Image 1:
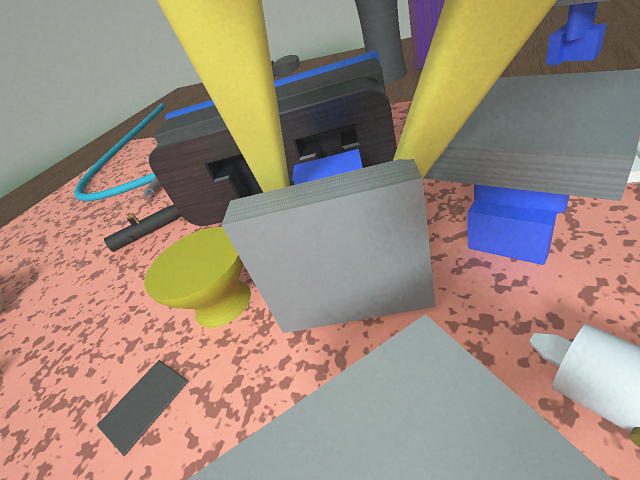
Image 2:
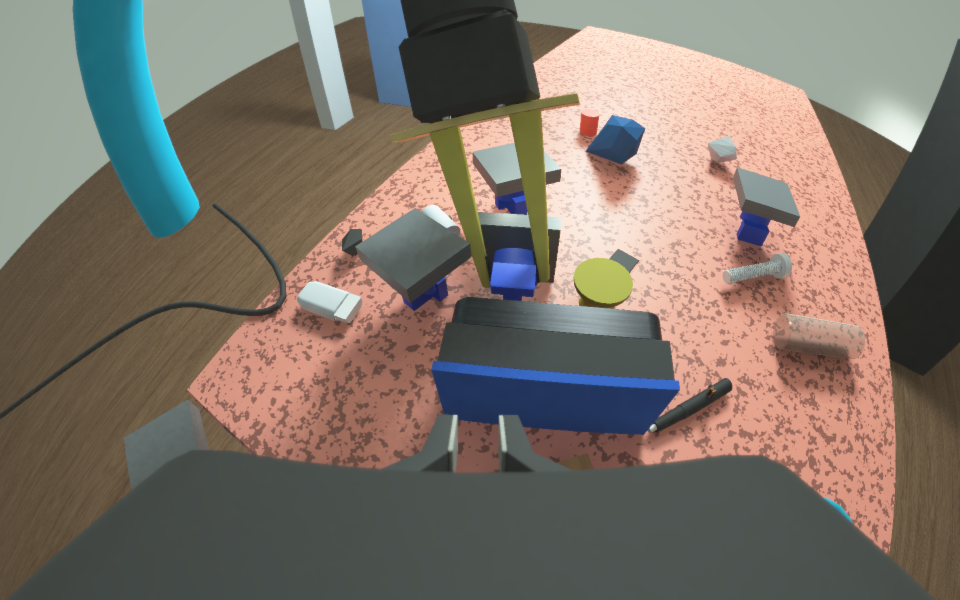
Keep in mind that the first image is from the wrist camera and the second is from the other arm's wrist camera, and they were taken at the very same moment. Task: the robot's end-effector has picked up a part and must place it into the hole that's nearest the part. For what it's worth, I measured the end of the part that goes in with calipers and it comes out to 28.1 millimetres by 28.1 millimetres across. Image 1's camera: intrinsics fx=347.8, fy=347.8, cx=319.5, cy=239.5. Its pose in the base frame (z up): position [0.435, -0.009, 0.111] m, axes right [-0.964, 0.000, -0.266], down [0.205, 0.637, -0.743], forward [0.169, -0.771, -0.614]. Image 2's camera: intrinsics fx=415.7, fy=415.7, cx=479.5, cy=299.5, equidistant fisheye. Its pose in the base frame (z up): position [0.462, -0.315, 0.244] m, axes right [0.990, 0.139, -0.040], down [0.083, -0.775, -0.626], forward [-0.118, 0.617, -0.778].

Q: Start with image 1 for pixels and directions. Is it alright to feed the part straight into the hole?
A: Yes. It's lined up and straight, so guide it straight in.
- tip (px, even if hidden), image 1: (333, 183)
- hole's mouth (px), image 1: (331, 160)
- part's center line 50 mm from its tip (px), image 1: (338, 258)
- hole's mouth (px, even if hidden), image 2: (509, 329)
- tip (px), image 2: (511, 301)
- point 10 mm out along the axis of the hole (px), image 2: (510, 316)
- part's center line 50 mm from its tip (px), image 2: (517, 247)
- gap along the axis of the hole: 22 mm
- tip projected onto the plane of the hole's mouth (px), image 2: (508, 329)
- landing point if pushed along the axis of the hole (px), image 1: (332, 160)
